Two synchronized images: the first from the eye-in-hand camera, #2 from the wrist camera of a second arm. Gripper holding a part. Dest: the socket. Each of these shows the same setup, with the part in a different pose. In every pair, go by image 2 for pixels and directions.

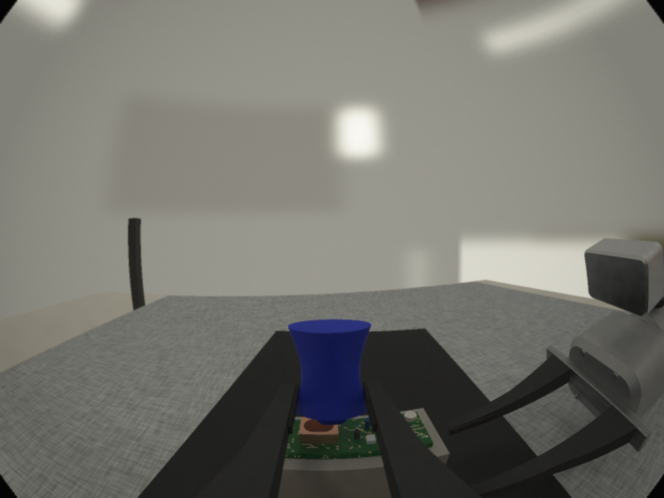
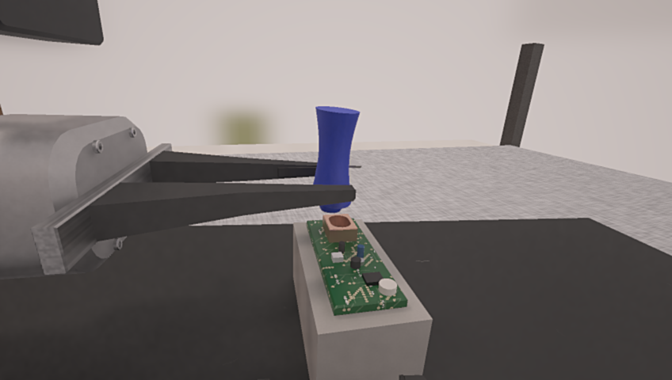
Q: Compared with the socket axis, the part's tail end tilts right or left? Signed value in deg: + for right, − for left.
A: 1.6

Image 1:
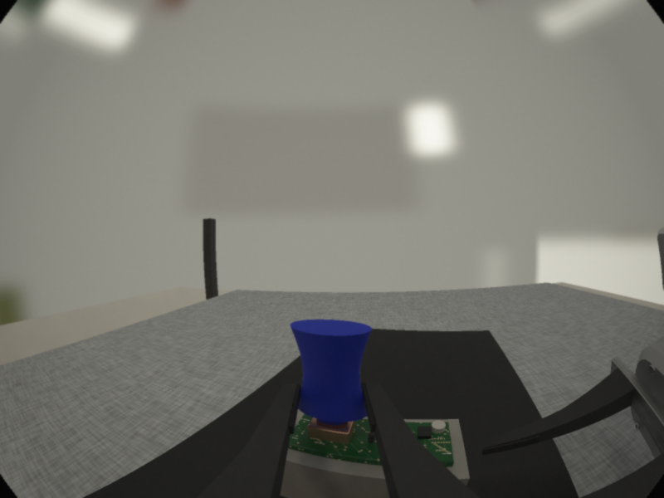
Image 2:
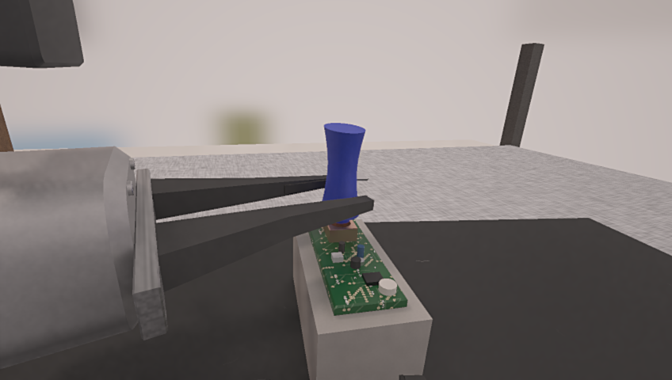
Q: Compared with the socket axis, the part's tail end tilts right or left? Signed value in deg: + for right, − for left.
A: -0.2

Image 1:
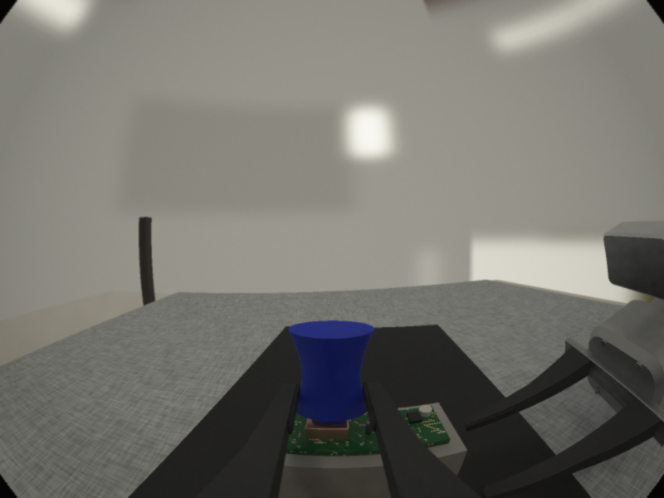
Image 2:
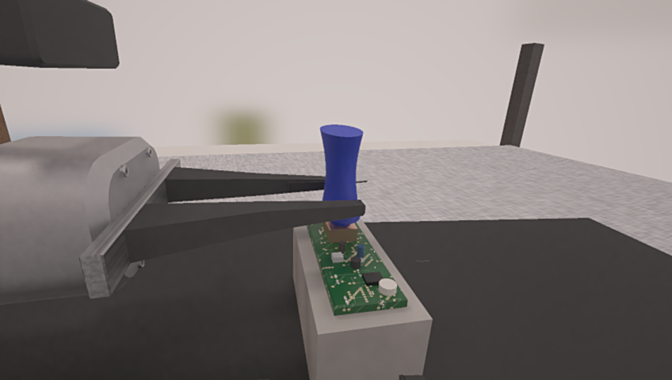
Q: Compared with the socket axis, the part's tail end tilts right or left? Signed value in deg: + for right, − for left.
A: -2.4

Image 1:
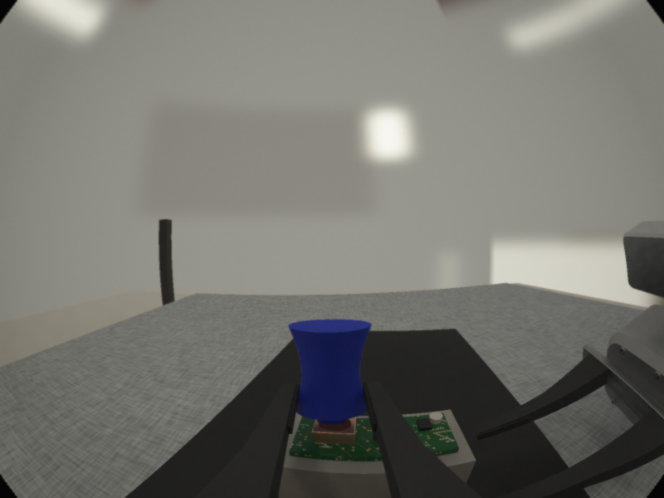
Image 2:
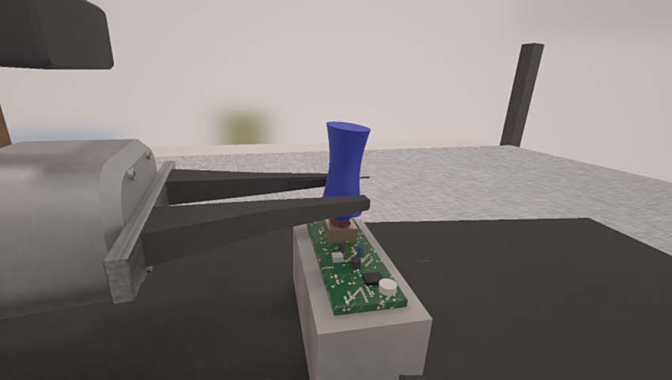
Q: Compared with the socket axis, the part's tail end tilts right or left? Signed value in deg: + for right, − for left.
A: 1.5
